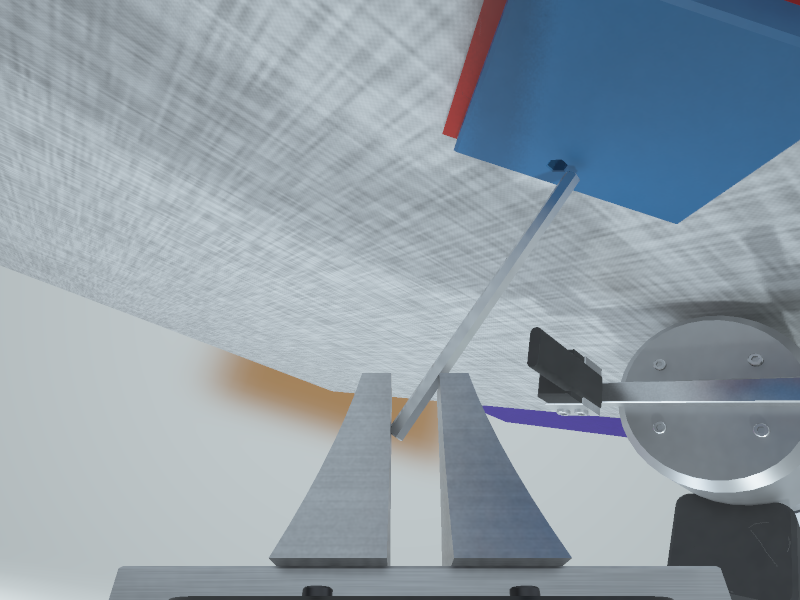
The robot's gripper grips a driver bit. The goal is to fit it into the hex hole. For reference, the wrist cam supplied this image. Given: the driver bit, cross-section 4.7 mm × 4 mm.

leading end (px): (572, 176)
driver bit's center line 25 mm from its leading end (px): (524, 246)
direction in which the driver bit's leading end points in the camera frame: [0.58, -0.79, 0.20]
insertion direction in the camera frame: [0.28, -0.91, 0.30]
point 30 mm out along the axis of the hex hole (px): (535, 261)
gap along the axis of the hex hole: 3.3 mm
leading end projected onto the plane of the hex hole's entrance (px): (574, 166)
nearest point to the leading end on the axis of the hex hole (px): (555, 175)
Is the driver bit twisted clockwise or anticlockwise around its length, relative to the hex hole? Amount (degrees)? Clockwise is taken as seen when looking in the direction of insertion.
clockwise, 6°
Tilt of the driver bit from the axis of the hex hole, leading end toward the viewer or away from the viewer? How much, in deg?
0°
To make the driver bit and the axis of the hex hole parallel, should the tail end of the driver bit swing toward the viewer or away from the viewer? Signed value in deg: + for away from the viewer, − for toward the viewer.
0
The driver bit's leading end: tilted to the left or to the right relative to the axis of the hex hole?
right
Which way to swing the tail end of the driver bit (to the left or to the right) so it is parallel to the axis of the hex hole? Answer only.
right
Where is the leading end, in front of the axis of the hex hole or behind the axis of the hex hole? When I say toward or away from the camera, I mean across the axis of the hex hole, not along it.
in front
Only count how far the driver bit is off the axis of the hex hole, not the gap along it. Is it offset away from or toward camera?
Toward
